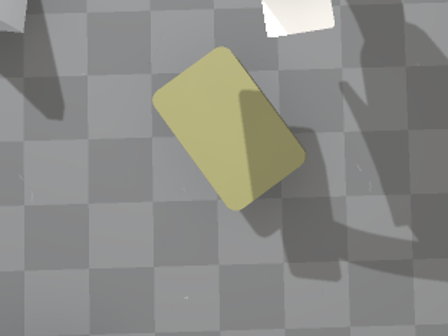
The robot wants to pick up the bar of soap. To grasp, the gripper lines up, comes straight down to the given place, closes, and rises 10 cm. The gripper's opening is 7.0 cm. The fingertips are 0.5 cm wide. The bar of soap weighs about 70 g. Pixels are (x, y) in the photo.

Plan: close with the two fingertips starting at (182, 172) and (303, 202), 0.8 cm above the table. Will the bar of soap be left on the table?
Yes.
